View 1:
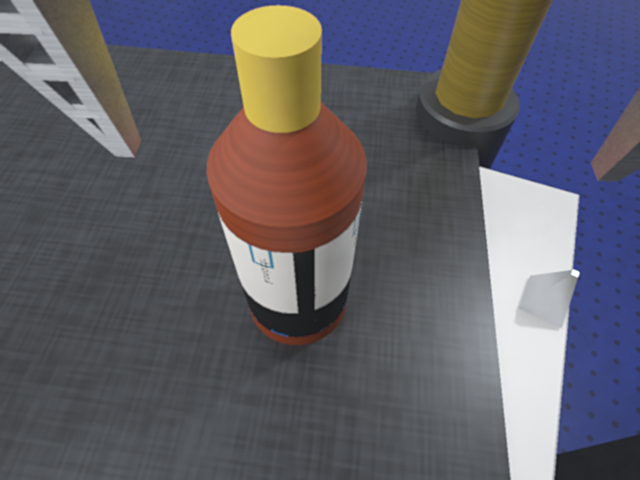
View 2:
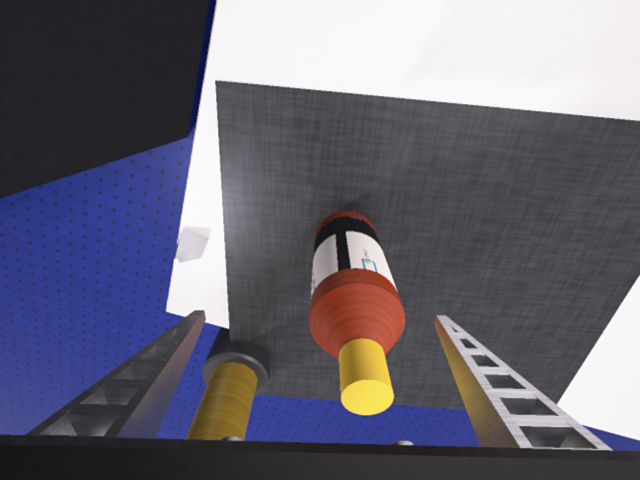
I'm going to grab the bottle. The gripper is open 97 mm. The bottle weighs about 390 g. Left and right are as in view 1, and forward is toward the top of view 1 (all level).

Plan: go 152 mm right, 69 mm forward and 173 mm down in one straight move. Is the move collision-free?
Yes
